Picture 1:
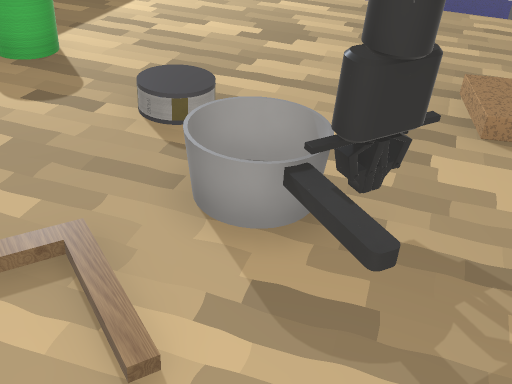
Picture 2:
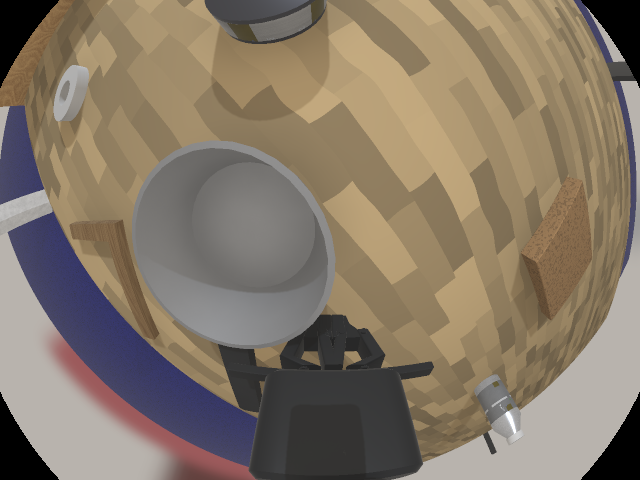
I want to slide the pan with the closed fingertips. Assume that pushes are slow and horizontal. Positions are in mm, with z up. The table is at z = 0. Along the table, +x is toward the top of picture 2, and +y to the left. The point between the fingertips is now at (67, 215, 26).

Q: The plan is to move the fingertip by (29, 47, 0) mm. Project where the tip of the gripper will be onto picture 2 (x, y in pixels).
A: (265, 290)

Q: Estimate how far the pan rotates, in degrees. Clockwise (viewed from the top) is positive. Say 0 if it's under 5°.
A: 26
